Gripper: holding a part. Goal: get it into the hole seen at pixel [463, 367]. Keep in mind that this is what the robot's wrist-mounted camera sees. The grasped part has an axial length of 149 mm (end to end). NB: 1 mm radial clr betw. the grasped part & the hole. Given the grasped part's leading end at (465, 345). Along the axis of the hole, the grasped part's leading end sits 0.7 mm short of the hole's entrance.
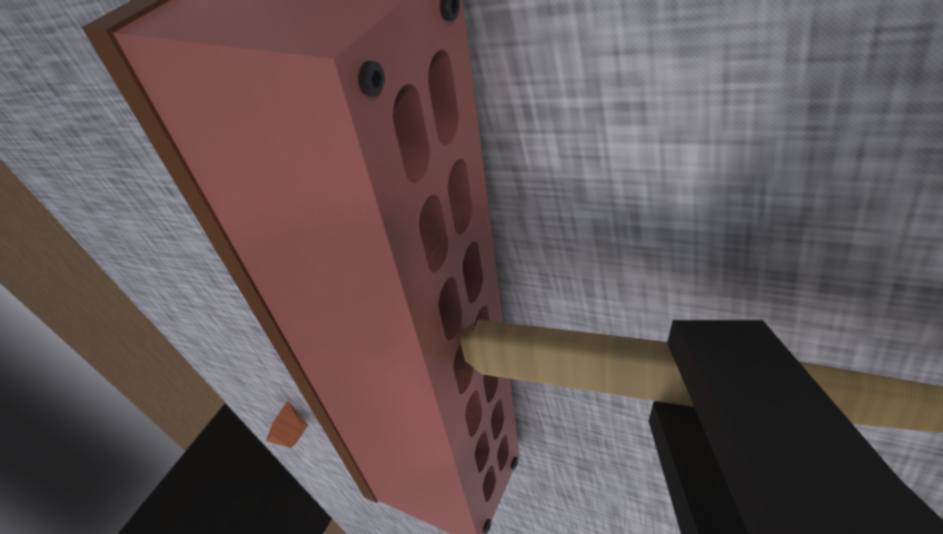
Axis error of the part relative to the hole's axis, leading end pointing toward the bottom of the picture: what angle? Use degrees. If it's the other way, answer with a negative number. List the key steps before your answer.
Leading end at (465, 345)
50 mm back along its center line: (697, 376)
If it were straight, that would be at (690, 416)
The difference has a component of 39.4 px toward the top of the picture
At about 5.04 px/mm, that's 39.4 / 5.04 = 7.8 mm
Its back end leans asin(7.8 / 50) = 9° that way, so its leading end points toward the bottom of the picture
Answer: 9
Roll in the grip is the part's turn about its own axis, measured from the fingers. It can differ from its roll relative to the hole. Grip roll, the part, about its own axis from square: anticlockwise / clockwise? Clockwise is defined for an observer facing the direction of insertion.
Anticlockwise
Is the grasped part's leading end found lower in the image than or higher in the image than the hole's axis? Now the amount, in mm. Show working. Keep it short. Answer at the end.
Leading end at (465, 345), hole at (463, 367)
Gap along the axis ≈ 0.7 mm
Pushed straight in, it lands at (462, 344)
Its miss has a component of 21.8 px toward the top of the picture
Scale that way ≈ 4.3 px/mm
Offset = 21.8 / 4.3 = 5.1 mm
Answer: Higher, 5.1 mm
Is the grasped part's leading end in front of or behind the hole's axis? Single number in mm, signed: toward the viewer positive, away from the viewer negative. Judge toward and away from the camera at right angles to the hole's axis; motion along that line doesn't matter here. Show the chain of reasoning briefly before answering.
Leading end at (465, 345), hole at (463, 367)
Gap along the axis ≈ 0.7 mm
Pushed straight in, it lands at (462, 344)
Its miss has a component of 8.1 px toward the viewer
Scale that way ≈ 1.48 px/mm
Offset = 8.1 / 1.48 = 5.5 mm
Answer: 5.5
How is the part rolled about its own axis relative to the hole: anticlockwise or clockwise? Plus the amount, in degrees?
Clockwise, 8°
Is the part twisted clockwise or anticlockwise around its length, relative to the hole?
Clockwise
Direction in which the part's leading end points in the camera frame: [-0.93, -0.08, 0.36]
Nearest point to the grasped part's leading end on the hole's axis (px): (466, 368)
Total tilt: 9°
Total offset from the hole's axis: 7.4 mm
